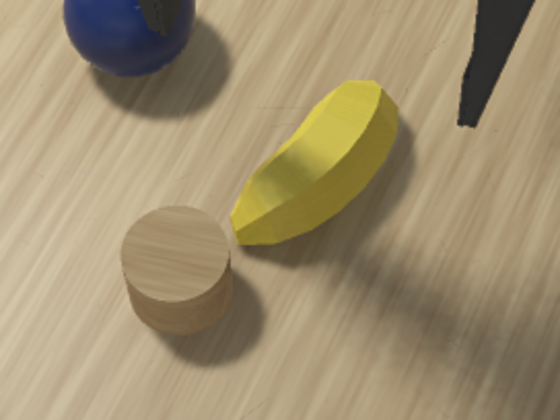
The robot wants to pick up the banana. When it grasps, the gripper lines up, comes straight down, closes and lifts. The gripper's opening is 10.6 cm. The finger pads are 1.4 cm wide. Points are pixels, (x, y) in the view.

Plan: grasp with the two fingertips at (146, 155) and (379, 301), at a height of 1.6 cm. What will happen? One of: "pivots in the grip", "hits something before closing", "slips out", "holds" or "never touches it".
slips out
